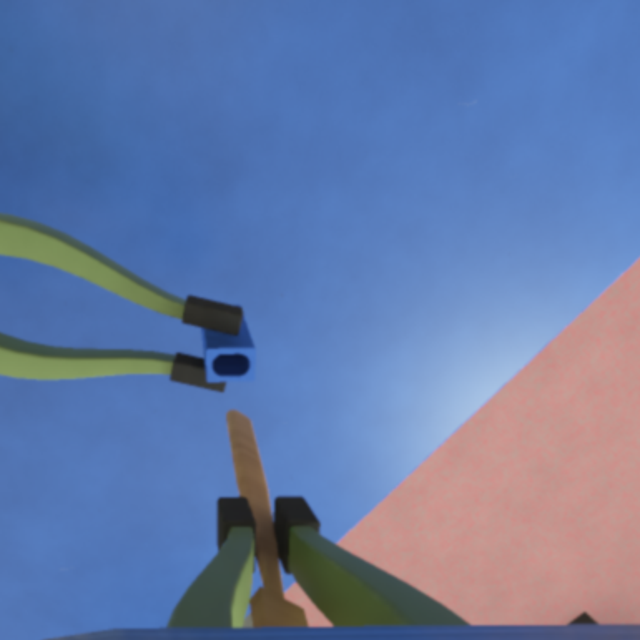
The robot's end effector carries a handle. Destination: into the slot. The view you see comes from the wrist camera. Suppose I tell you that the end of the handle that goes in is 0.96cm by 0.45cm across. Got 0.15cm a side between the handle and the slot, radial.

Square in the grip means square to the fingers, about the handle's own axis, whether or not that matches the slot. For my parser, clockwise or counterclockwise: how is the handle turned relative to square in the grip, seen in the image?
clockwise
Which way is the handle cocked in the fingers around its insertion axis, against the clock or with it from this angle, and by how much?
With the clock, 31.5°
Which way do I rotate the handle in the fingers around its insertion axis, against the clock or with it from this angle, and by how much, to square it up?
Against the clock, 31.5°
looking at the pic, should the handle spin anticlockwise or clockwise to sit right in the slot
anticlockwise
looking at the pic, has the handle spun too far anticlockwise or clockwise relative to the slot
clockwise
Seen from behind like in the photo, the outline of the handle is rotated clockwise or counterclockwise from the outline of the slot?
clockwise
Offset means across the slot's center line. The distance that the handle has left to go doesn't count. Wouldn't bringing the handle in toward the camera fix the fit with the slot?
Yes
